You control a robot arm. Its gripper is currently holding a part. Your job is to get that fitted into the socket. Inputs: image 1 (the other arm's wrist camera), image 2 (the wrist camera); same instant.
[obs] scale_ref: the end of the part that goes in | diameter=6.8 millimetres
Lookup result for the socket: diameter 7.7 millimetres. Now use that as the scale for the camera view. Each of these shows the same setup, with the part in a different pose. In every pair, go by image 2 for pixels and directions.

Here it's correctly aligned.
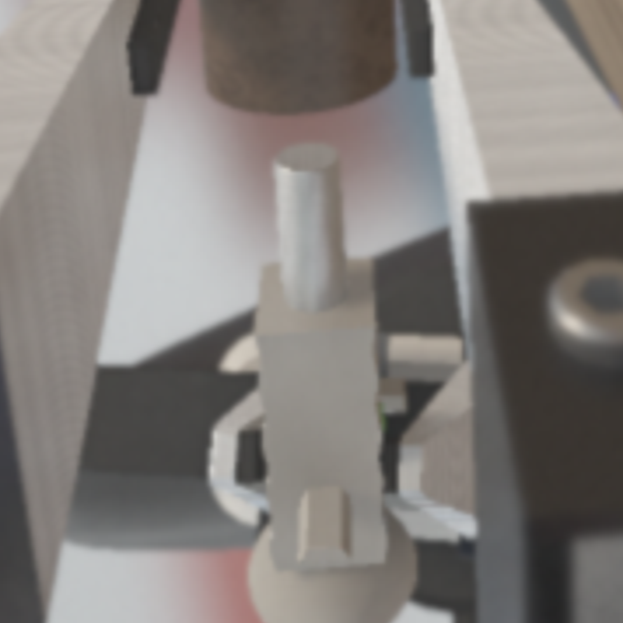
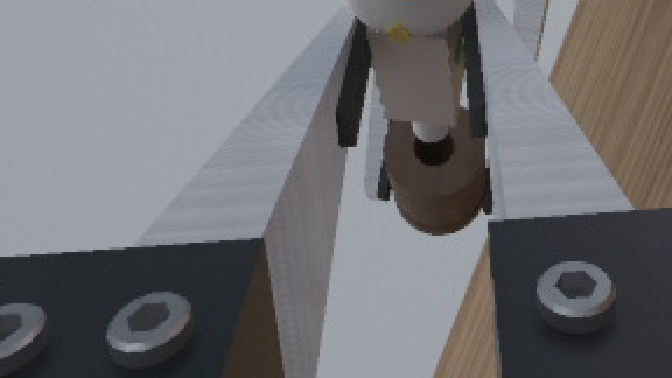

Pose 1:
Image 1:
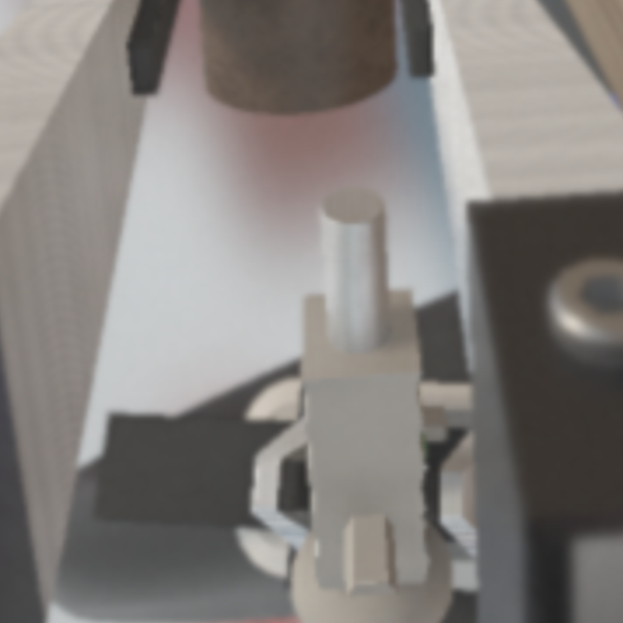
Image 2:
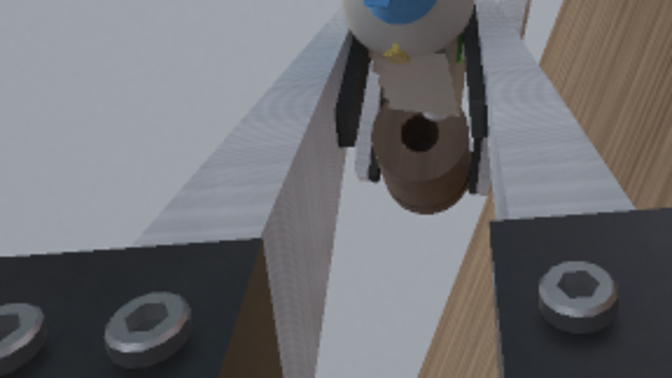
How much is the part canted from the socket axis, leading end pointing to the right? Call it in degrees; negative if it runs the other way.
2
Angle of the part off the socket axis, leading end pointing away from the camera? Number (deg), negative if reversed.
5
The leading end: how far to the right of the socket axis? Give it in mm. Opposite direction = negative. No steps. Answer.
4

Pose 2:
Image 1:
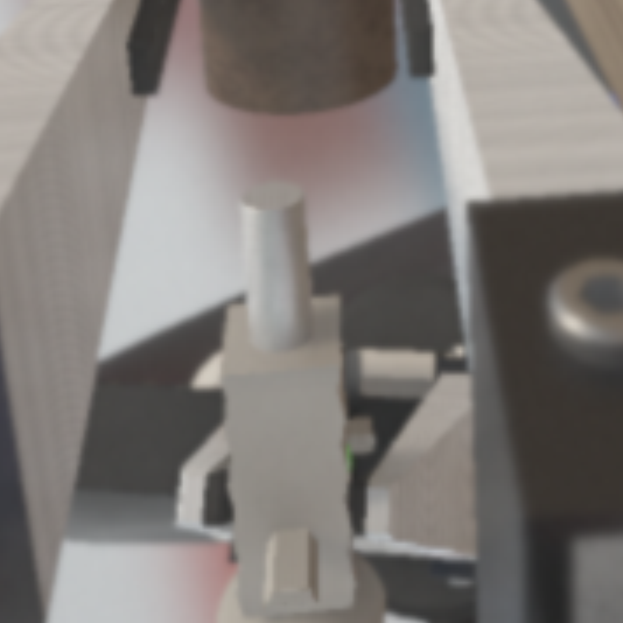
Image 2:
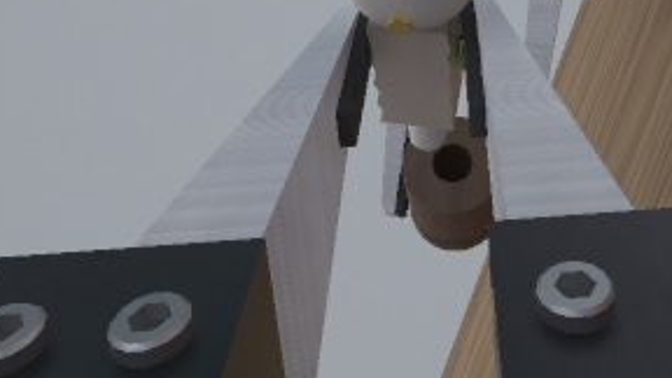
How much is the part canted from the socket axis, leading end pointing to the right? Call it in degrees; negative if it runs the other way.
-1
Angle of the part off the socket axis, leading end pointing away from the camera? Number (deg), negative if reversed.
-2
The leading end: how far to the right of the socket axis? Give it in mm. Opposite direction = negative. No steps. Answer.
-4

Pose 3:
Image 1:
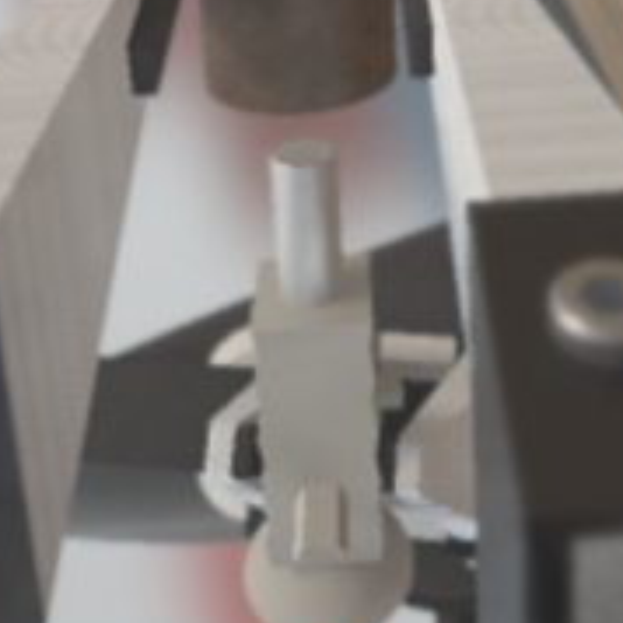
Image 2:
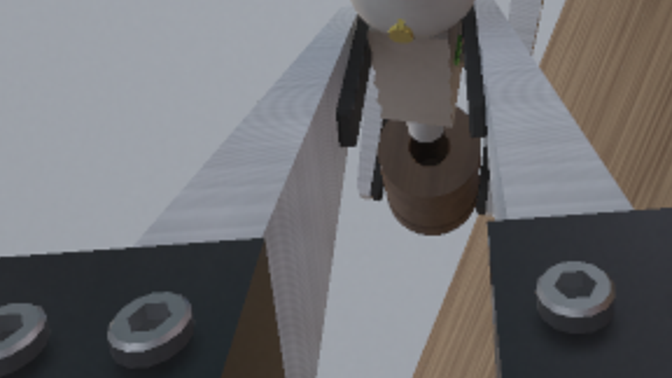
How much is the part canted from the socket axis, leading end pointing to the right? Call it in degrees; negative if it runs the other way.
0
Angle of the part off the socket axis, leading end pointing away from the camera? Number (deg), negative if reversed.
0
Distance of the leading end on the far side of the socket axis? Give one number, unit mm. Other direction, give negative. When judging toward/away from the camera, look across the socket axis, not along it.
0
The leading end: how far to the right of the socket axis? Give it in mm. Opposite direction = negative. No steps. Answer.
0

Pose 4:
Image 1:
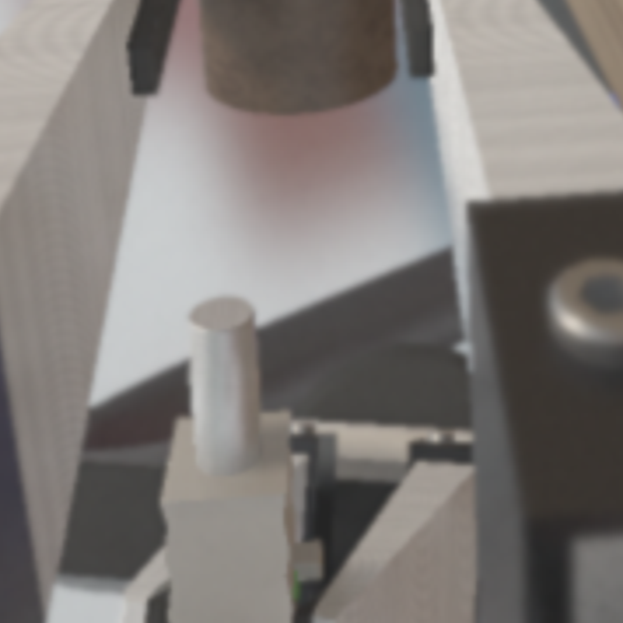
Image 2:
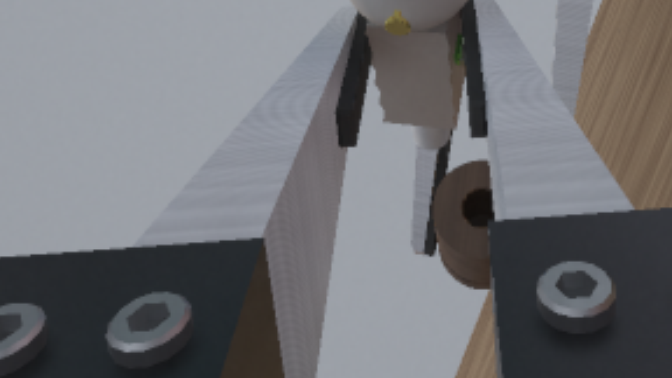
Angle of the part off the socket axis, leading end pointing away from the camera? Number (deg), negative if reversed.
-3
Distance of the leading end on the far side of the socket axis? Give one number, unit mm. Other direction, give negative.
6
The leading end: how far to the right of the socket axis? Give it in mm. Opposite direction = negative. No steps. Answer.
-8

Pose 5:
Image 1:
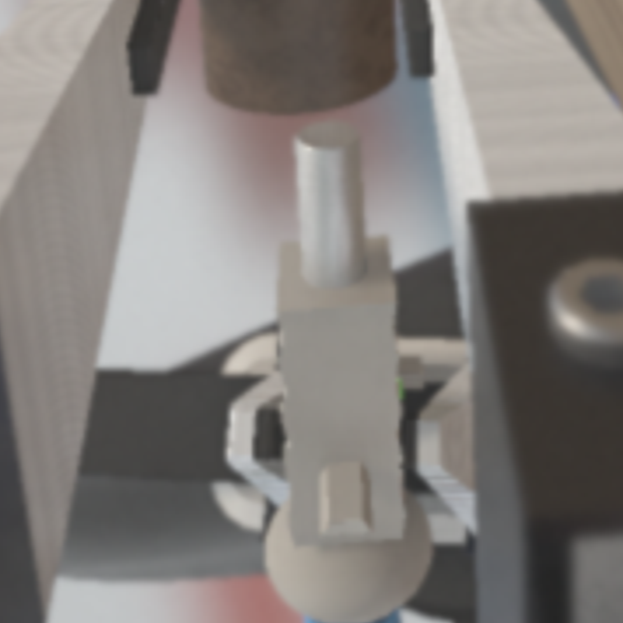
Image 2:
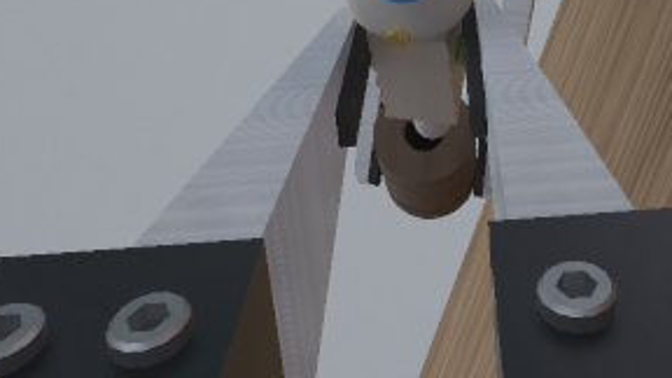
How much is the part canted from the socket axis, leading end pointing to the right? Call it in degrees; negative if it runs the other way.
1
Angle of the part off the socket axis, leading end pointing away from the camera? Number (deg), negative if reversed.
0
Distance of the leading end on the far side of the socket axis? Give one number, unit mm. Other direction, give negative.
-2
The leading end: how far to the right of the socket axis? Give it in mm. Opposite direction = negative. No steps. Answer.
2
